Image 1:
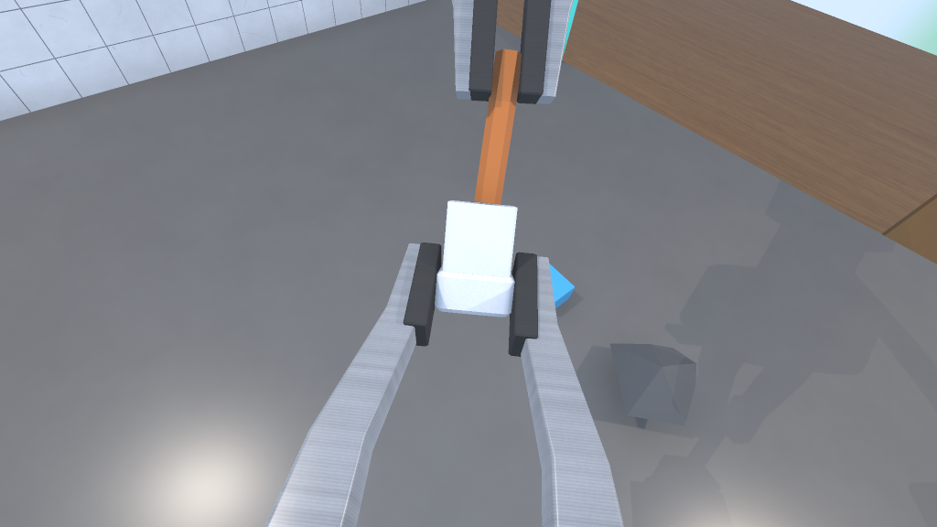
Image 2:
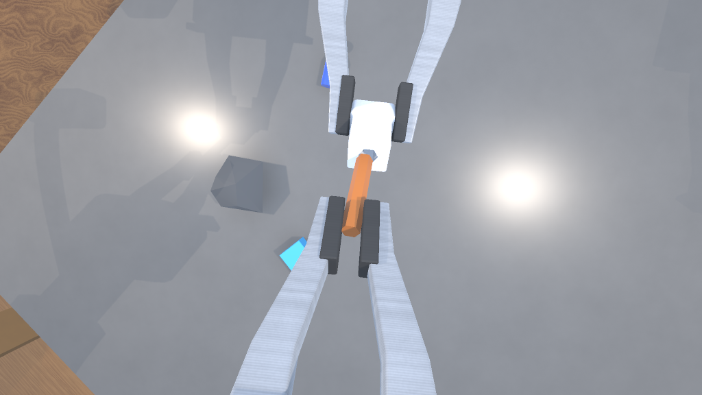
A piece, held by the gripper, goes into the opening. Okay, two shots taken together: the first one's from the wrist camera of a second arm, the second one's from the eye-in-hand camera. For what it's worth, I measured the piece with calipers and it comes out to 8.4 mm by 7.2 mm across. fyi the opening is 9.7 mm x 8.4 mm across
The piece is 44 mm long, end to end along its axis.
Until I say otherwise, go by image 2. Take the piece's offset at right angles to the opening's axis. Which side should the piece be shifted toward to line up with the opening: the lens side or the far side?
the lens side

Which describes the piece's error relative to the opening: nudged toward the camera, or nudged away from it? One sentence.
It's nudged away from the camera.

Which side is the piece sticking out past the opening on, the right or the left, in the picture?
left

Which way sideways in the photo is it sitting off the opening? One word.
left

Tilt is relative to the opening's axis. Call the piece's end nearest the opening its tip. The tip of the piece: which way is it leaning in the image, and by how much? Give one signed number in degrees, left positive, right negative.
-3°

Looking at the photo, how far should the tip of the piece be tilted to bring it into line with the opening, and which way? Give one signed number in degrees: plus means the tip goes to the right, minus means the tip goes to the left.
-3°

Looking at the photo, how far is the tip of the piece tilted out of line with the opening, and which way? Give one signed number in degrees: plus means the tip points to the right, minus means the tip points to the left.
3°
